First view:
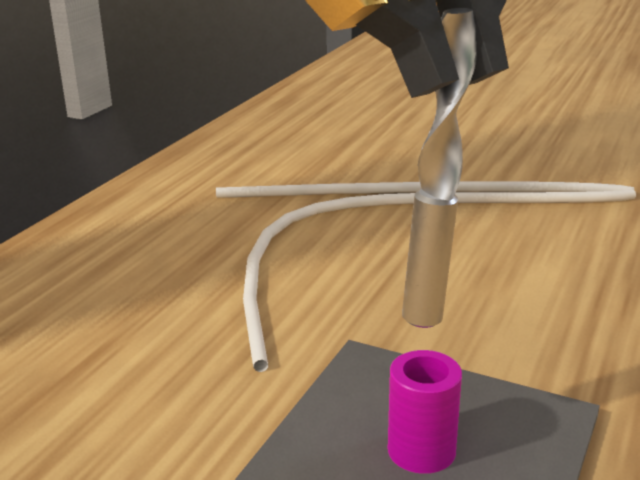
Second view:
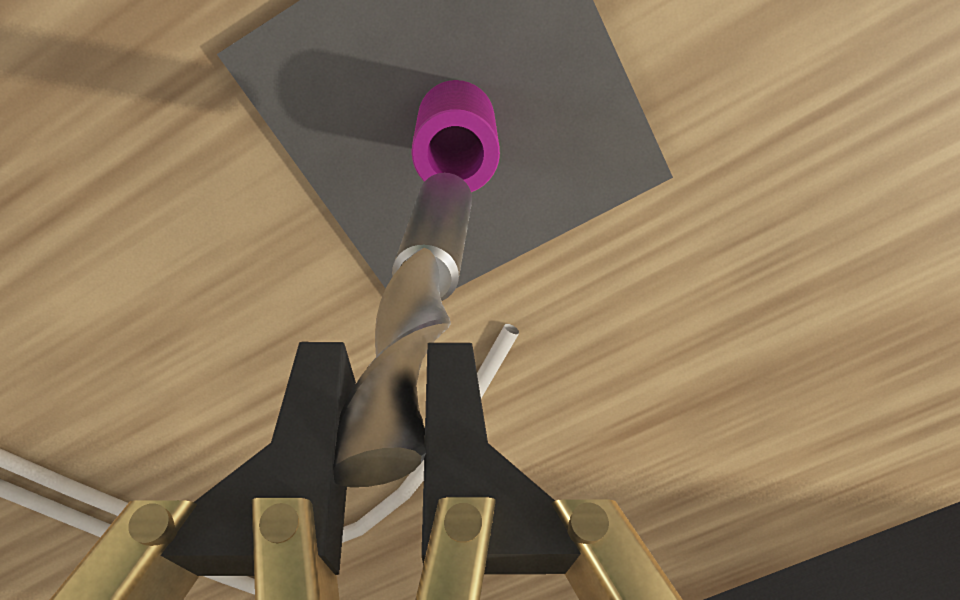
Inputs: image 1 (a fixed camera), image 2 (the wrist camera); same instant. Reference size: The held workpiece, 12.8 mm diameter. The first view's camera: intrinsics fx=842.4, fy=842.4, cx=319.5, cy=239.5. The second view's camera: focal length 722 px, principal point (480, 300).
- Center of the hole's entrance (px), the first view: (426, 369)
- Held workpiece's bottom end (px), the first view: (421, 319)
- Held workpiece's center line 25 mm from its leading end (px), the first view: (430, 246)
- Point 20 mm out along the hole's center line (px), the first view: (428, 315)
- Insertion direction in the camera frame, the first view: [0.01, 0.89, 0.46]
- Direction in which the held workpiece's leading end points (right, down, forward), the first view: [-0.05, 0.91, 0.42]
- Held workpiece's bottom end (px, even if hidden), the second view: (445, 196)
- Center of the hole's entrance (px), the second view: (455, 153)
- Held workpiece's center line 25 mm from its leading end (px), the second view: (434, 239)
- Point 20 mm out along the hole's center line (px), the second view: (455, 181)
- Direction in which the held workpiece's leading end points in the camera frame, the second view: [0.05, -0.49, 0.87]
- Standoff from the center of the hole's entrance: 14.8 mm
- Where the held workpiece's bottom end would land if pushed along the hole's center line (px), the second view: (446, 175)
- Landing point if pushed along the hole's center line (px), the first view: (419, 358)
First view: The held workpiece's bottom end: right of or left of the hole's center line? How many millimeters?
2.1 mm left
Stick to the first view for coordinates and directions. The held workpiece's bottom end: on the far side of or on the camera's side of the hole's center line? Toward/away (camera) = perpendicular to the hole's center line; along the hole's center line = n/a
Far side
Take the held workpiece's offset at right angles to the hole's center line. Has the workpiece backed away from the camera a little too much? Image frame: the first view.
Yes
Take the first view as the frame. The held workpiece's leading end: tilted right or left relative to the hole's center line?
Left
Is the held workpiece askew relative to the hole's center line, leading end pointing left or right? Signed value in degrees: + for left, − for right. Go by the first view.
3
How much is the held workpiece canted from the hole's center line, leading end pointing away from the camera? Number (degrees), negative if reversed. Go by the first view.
-3
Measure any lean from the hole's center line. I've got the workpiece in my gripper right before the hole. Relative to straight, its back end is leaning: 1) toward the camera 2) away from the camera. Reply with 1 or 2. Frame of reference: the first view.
2
